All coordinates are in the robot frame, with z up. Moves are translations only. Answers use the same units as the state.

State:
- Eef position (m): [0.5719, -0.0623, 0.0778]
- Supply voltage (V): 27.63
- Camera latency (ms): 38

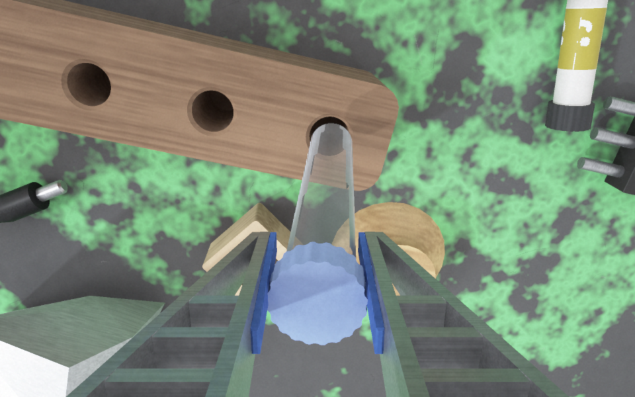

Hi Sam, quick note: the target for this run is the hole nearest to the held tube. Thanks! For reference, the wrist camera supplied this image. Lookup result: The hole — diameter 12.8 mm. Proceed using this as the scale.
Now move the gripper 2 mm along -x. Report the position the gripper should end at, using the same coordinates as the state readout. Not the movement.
[0.5699, -0.0623, 0.0778]
